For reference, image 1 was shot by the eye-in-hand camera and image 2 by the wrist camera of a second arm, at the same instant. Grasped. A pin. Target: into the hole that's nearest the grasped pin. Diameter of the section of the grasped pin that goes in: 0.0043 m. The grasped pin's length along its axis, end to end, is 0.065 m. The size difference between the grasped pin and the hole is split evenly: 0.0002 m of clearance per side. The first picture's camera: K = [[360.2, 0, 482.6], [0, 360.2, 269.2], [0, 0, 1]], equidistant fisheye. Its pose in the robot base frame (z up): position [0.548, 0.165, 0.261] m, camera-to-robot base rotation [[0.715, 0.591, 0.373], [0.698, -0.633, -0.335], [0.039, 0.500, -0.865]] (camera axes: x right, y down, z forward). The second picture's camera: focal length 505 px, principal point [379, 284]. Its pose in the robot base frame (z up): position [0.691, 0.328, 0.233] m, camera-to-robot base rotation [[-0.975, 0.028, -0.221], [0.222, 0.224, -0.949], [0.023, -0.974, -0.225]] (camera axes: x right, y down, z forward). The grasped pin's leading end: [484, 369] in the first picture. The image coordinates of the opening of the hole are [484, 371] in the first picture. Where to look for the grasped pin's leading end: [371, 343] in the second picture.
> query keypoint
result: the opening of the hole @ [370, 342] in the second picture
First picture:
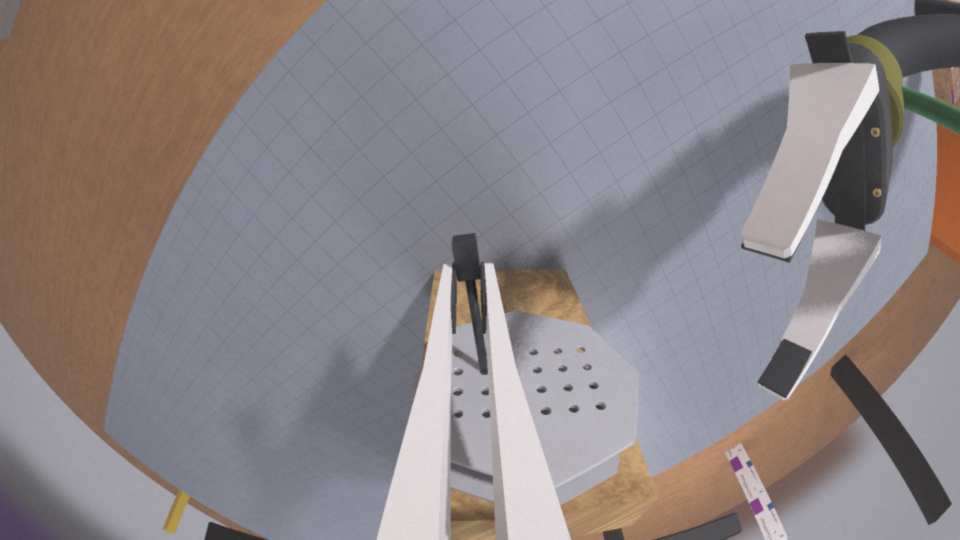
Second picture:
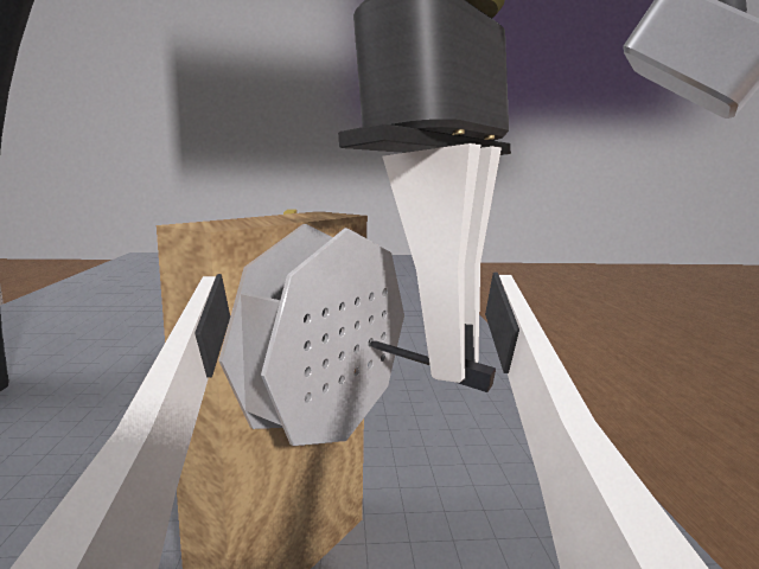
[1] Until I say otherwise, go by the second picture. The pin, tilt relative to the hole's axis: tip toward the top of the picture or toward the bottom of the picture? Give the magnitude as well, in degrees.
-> up, 3°
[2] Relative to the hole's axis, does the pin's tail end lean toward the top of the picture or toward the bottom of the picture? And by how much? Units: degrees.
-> down, 3°
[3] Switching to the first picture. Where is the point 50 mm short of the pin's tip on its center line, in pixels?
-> [469, 273]
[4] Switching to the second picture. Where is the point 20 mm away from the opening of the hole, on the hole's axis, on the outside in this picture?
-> [403, 350]
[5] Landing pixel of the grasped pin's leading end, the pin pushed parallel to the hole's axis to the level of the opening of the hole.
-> [371, 343]
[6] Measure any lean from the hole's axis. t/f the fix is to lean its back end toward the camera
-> true
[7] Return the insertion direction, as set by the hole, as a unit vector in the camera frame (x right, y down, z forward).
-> [-0.83, -0.14, 0.54]
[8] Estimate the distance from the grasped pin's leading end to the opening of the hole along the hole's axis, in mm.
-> 0 mm
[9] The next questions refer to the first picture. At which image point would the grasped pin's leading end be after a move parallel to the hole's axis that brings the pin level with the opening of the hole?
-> [484, 370]
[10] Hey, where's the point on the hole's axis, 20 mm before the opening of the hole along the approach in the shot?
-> [485, 339]
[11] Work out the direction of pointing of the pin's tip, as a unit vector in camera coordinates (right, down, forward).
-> [0.12, 0.91, 0.40]
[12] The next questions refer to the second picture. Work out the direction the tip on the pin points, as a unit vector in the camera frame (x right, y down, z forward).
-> [-0.89, -0.22, 0.40]
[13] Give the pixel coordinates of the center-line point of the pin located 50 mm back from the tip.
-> [462, 371]
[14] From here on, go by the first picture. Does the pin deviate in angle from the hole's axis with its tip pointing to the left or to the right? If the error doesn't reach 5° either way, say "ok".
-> right
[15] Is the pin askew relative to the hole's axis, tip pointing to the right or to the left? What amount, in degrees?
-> right, 8°
